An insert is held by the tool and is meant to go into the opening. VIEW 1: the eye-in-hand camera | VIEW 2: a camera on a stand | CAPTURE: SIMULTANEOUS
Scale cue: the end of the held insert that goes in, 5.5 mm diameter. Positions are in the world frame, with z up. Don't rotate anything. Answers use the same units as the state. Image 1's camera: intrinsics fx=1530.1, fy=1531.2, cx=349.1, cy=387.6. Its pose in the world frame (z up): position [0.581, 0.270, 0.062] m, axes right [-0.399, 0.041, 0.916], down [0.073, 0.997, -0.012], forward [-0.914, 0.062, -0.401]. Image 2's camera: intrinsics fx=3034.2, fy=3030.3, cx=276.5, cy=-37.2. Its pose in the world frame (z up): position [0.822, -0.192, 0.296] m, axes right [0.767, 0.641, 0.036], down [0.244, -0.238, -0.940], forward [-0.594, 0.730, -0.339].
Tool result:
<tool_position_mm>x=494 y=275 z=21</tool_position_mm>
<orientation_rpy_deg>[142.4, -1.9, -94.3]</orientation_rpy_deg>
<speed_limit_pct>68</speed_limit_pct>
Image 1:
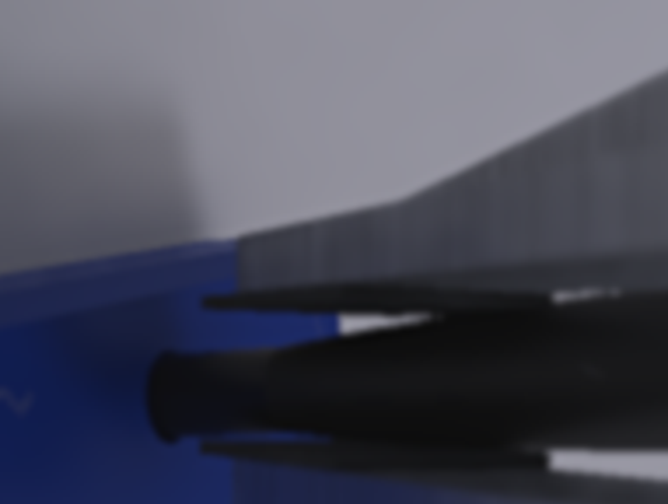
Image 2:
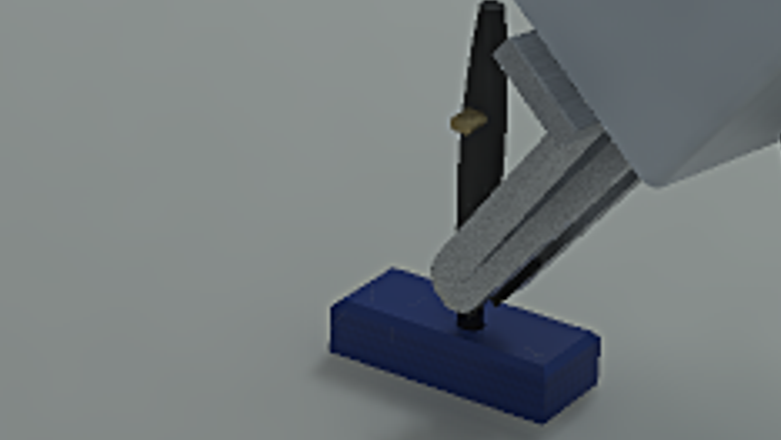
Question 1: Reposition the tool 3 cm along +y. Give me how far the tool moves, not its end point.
x=0 y=30 z=0
